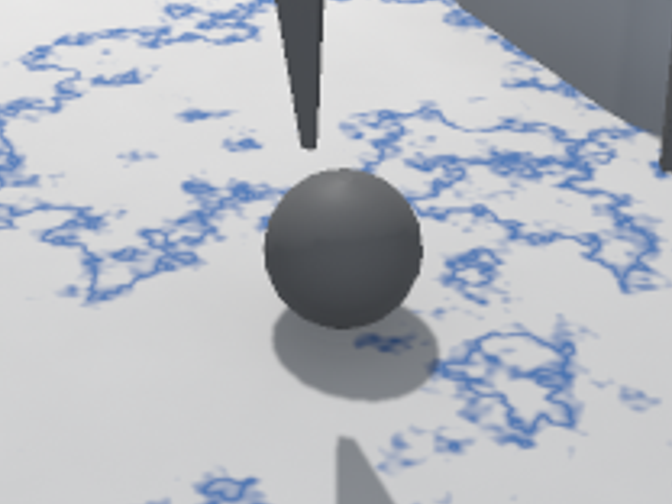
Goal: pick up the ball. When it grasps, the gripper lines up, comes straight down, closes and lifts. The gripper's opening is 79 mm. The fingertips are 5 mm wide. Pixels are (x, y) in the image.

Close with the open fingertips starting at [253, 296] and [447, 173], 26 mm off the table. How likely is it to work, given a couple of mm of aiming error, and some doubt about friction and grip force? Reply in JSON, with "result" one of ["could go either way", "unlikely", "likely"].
{"result": "could go either way"}
